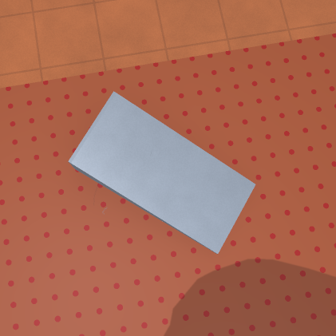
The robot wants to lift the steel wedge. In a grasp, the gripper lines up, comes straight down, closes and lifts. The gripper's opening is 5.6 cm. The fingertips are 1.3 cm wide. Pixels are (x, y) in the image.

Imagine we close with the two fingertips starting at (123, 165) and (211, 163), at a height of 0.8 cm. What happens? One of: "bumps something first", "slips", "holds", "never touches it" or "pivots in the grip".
bumps something first
